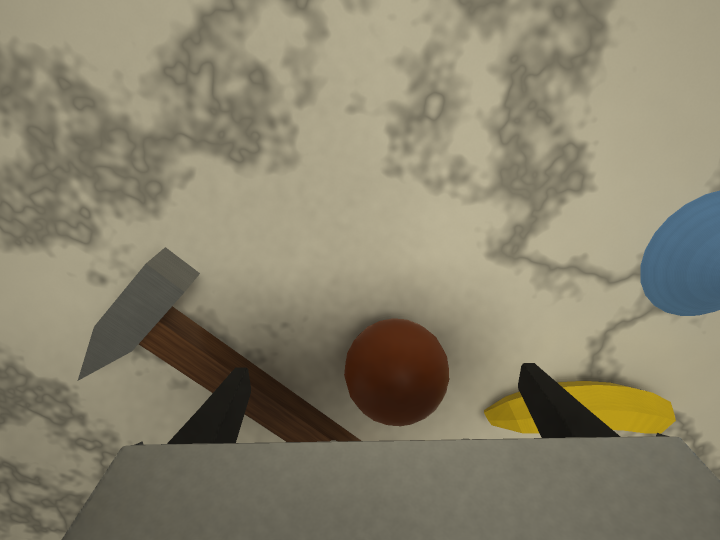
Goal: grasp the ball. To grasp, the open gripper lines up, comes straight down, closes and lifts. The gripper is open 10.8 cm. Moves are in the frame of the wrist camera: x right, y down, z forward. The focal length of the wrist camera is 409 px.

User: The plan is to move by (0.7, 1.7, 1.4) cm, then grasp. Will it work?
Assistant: No
